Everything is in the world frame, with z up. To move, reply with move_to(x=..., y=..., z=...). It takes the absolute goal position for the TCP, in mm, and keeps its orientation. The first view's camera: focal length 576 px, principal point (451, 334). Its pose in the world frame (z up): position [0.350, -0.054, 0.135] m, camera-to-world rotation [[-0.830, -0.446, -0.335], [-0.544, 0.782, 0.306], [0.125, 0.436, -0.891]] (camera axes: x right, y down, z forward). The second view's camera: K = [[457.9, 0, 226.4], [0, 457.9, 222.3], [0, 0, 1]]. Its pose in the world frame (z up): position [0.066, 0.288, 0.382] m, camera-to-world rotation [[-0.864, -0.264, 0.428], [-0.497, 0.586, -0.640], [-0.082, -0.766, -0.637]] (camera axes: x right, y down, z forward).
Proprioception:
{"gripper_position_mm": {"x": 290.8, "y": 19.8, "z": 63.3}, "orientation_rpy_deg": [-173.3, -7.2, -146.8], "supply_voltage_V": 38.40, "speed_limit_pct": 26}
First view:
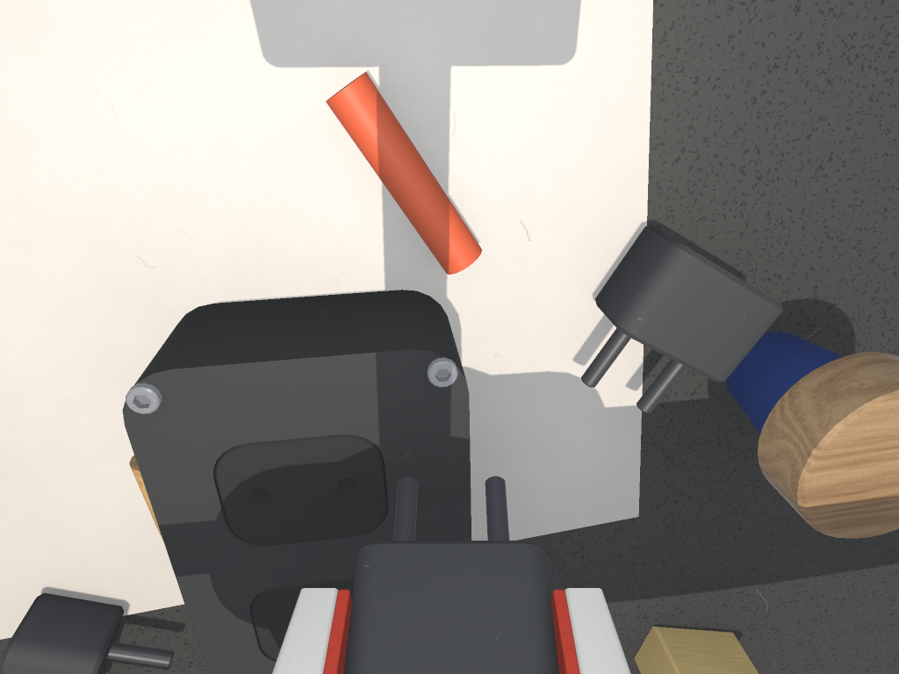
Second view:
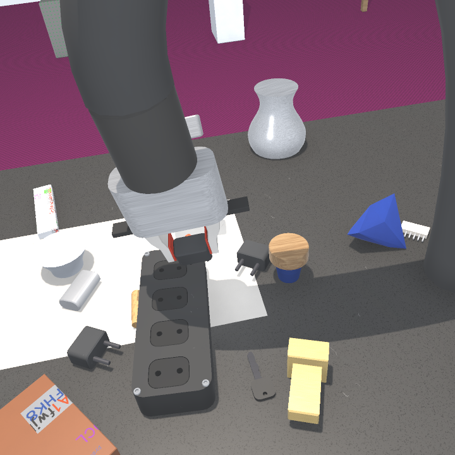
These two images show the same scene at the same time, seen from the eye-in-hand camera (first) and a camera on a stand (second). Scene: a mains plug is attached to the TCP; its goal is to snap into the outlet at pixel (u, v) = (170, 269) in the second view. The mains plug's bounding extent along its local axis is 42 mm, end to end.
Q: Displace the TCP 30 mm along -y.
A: move_to(x=290.8, y=-10.2, z=63.3)
